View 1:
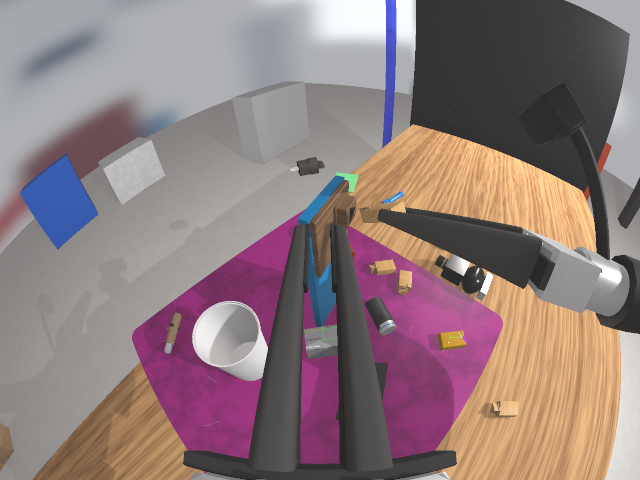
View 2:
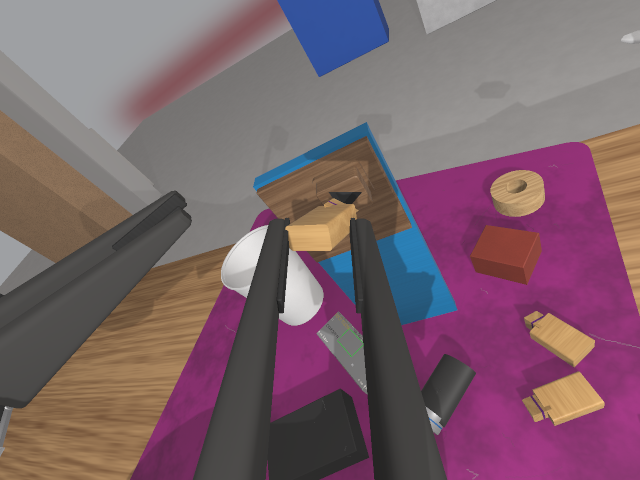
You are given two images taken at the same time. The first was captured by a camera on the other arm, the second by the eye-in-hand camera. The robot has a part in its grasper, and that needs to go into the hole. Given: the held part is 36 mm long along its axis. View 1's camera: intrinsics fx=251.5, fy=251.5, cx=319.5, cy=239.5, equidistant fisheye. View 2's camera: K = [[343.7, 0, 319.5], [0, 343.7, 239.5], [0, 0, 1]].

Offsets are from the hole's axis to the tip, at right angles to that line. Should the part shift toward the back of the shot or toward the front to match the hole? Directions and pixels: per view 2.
Toward the back

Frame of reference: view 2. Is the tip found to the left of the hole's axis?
yes

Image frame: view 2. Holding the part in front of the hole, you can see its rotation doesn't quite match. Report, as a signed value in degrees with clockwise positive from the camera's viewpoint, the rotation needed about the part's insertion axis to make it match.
-12.3 degrees

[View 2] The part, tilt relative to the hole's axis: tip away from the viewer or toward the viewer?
away

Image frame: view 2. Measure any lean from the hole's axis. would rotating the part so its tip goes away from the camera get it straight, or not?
no

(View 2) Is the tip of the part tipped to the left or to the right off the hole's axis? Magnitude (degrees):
23.6° right

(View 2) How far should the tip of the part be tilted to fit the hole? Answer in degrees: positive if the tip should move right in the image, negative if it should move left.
-23.6°
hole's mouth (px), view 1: (351, 212)
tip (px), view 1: (363, 213)
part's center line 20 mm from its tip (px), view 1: (382, 212)
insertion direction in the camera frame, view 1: [-0.89, -0.28, 0.36]
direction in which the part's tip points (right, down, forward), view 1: [-0.61, -0.02, 0.79]
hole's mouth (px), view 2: (344, 199)
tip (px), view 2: (343, 211)
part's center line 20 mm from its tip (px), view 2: (325, 224)
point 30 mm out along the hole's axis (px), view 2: (348, 242)
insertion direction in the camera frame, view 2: [0.00, -0.71, 0.70]
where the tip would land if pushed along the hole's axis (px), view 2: (342, 196)
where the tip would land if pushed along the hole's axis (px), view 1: (351, 210)
